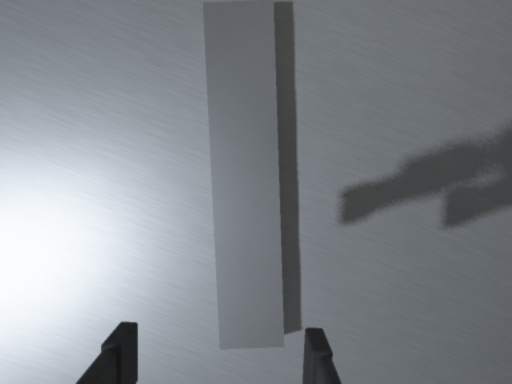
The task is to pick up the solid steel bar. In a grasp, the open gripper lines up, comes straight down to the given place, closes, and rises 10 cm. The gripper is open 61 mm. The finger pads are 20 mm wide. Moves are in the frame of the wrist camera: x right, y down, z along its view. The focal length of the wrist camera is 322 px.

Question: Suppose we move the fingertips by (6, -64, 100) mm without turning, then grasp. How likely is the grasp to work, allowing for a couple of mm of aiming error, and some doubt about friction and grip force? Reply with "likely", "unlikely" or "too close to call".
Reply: too close to call

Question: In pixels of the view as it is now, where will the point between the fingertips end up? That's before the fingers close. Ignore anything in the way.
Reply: (245, 185)

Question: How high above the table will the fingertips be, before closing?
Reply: 9 mm

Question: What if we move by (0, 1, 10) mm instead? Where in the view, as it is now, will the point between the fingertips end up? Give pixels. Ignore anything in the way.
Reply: (223, 342)

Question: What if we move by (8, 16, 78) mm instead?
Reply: (247, 315)

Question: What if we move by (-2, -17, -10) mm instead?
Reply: (211, 317)

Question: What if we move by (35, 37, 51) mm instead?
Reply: (298, 376)
